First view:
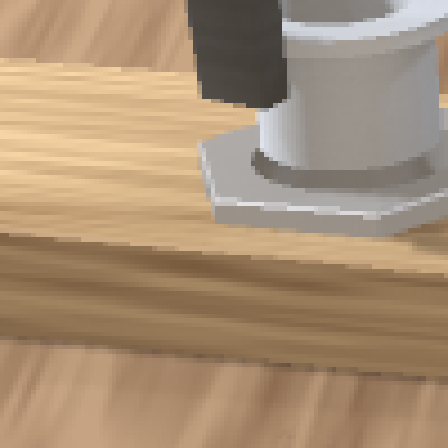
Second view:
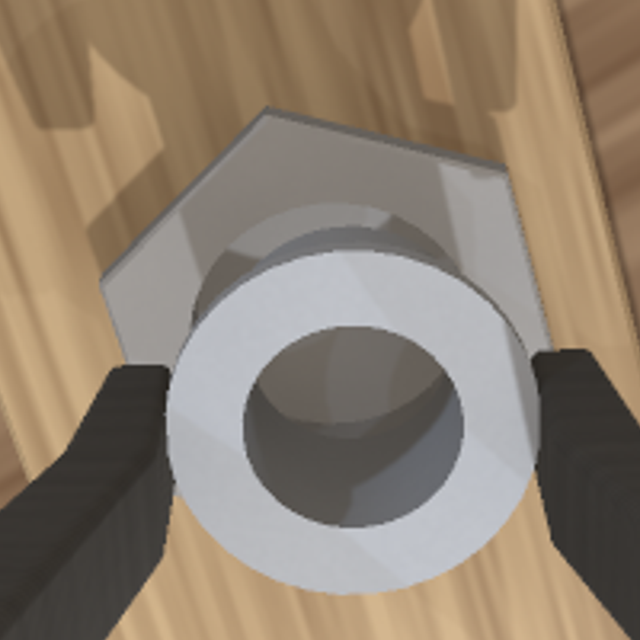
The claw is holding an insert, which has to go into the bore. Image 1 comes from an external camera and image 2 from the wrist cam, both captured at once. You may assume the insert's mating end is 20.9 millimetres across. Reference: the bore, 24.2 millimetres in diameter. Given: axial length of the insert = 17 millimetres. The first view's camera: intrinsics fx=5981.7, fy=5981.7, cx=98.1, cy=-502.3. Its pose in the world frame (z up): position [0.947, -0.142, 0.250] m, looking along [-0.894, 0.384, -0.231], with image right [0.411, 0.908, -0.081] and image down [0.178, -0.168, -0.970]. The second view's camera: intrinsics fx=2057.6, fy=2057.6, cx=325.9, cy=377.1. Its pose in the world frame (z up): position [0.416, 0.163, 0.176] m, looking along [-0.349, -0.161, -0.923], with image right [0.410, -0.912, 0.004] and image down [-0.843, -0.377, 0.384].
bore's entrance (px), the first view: (356, 154)
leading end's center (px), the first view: (351, 139)
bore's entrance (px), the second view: (334, 341)
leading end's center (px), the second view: (349, 346)
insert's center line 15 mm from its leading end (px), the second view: (352, 419)
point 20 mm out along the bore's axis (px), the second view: (336, 440)
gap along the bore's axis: 2 mm
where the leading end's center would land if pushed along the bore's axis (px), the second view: (349, 336)
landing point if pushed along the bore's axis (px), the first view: (352, 158)

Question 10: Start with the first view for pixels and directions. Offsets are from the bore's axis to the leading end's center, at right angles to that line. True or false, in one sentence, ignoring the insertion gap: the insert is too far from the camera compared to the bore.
False, it is not too far from the camera.
